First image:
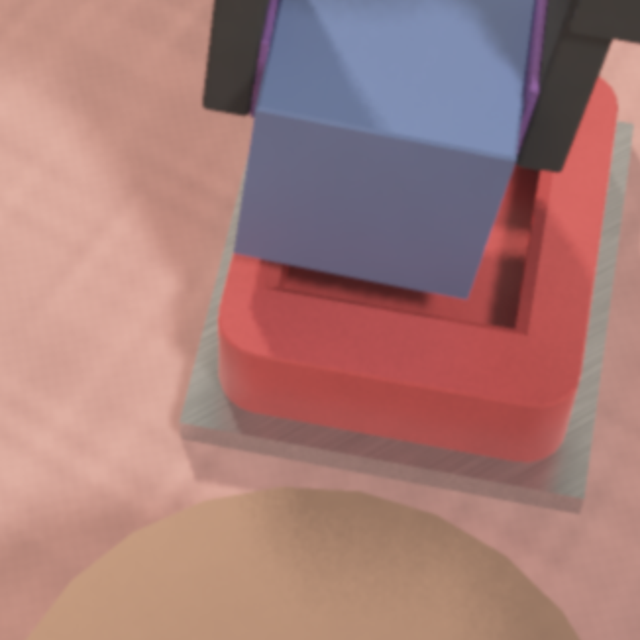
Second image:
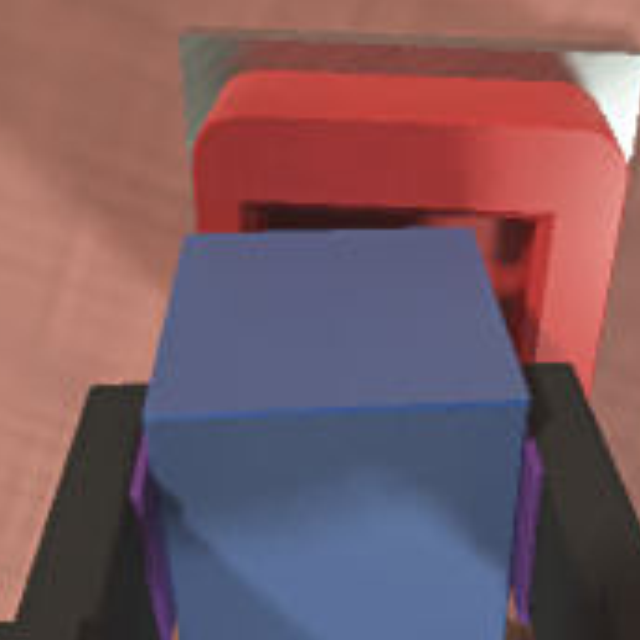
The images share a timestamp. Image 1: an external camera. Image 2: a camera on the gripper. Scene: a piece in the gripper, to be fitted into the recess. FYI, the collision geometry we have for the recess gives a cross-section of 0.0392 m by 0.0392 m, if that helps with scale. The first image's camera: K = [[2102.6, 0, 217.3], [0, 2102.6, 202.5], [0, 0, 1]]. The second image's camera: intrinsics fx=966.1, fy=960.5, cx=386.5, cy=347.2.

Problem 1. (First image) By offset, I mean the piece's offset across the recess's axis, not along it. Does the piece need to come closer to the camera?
Yes.

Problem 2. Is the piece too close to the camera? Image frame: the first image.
No.

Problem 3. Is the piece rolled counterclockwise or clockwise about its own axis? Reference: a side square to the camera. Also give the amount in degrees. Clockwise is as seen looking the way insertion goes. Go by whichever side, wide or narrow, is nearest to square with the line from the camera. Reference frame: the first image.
3° counterclockwise

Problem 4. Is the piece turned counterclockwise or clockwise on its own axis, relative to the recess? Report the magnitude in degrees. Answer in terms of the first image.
2° counterclockwise

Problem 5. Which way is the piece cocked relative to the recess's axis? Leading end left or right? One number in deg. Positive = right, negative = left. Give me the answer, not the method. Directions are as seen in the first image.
-5

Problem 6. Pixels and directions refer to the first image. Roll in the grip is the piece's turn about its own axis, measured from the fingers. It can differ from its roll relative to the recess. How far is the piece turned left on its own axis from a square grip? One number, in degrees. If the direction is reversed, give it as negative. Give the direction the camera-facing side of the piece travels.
1

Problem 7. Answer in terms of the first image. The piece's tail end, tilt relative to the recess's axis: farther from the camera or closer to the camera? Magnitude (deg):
1° closer
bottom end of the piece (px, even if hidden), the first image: (367, 180)
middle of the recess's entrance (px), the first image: (416, 203)
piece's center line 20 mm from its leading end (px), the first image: (383, 111)
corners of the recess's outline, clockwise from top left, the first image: (322, 91), (548, 129), (516, 323), (277, 280)
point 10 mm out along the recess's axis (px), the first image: (420, 168)
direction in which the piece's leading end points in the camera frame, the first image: [-0.07, 0.54, 0.84]
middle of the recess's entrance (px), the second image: (391, 340)
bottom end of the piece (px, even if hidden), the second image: (332, 348)
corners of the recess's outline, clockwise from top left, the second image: (254, 214), (539, 225), (509, 449), (263, 439)
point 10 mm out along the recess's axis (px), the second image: (390, 378)
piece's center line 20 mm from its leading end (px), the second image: (336, 432)
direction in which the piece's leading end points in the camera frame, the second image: [-0.07, -0.54, 0.84]
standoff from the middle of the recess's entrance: 3.4 mm
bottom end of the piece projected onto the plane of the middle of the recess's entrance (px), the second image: (334, 336)
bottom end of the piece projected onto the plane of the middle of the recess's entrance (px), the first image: (366, 192)
